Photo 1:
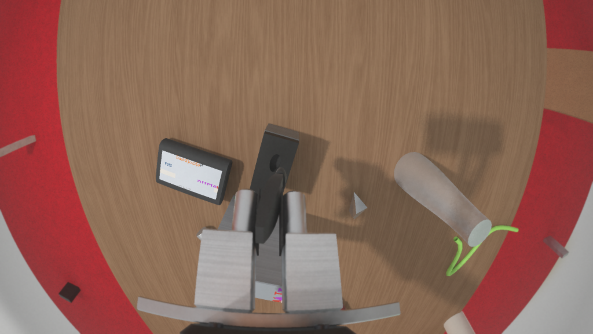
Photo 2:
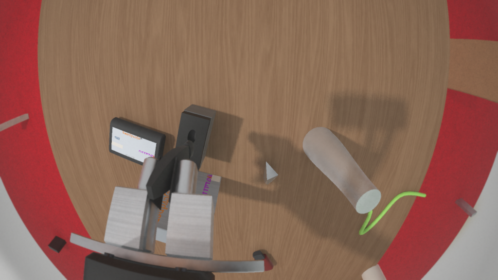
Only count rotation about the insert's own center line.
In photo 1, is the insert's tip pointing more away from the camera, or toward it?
away
